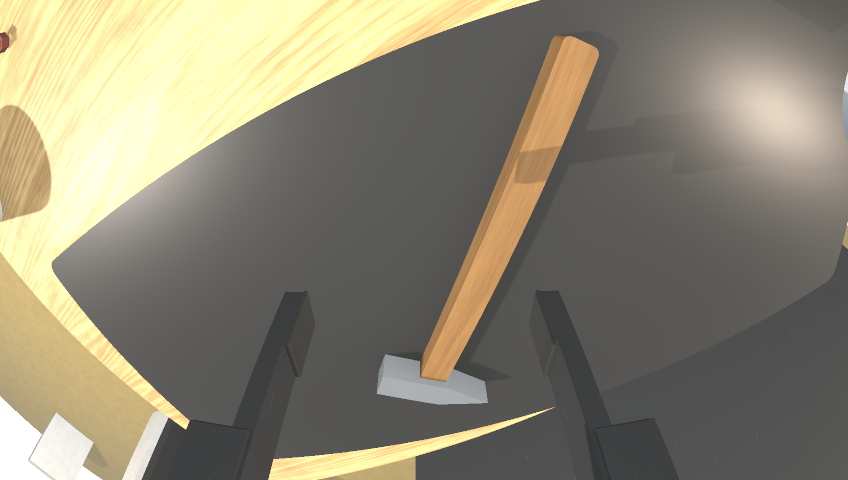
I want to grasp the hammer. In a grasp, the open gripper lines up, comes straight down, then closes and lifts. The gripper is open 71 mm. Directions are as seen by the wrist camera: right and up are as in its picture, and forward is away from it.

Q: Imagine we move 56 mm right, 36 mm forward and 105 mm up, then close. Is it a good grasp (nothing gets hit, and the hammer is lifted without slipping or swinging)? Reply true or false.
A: false

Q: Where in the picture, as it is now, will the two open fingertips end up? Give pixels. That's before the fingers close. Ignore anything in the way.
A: [470, 52] and [616, 65]

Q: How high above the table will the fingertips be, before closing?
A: 8 mm

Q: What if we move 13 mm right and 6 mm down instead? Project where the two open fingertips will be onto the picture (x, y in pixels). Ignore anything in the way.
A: [350, 326] and [566, 322]

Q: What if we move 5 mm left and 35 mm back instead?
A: [252, 331] and [550, 332]

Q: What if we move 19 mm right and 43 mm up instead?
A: [368, 175] and [584, 177]

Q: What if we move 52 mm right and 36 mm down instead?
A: [471, 412] and [654, 392]

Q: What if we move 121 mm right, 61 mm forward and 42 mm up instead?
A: [593, 199] and [699, 203]

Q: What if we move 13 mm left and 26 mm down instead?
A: [279, 379] and [489, 383]

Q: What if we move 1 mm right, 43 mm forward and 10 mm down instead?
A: [341, 313] and [505, 312]

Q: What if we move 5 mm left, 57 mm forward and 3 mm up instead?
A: [335, 279] and [488, 279]
